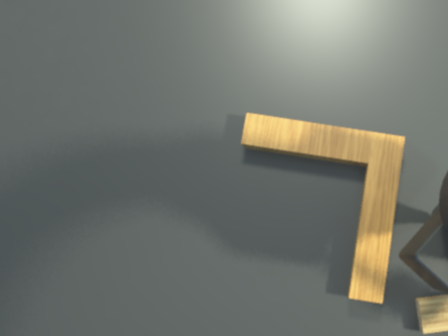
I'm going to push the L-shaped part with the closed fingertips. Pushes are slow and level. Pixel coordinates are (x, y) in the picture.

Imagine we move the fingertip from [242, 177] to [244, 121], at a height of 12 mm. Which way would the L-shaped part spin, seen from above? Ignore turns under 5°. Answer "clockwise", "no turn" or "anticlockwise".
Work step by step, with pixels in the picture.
In the picture, it goes mostly up.
The center of mass is at [345, 182].
The push's line passes left of the center of mass.
Pushing up, left of the center of mass, turns it clockwise.
Answer: clockwise
